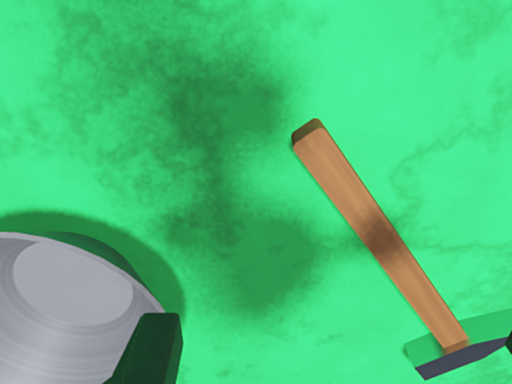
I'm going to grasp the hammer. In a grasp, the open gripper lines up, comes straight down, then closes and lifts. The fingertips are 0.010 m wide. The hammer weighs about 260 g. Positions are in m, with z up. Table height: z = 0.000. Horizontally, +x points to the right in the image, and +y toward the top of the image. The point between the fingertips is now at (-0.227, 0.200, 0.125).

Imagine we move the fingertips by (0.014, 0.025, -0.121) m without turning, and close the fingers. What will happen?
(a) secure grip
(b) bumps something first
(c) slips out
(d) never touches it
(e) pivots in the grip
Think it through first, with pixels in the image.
Open fingertips: (244, 100) and (412, 100)
Their height above the table: 0.005 m
Way in: clear.
Between the pads: nothing. They close 0.006 m to the side of it.
Answer: d

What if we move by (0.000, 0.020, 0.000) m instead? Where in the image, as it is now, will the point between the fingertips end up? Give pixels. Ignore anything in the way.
(357, 270)

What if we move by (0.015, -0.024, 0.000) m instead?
(386, 383)

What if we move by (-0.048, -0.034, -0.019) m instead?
(188, 348)

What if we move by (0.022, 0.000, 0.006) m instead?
(441, 349)
